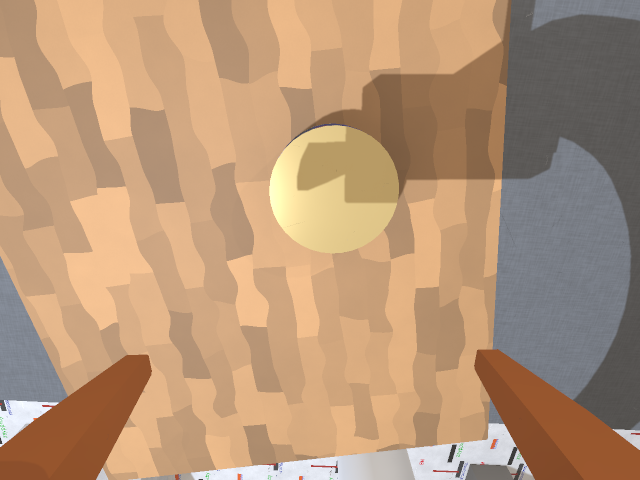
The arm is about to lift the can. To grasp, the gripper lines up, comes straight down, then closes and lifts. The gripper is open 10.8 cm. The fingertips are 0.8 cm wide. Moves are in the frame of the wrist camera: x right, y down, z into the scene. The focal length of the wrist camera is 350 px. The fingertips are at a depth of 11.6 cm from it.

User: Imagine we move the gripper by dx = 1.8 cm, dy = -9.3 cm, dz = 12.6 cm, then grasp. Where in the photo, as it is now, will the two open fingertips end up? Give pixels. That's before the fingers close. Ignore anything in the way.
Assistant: (264, 164) and (420, 163)

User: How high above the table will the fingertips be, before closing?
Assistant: 1.5 cm

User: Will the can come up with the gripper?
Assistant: Yes.

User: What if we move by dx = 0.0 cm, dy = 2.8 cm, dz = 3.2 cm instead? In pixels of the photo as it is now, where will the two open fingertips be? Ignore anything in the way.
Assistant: (186, 403) and (442, 398)

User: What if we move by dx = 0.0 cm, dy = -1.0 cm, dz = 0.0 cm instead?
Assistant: (150, 332) and (475, 328)
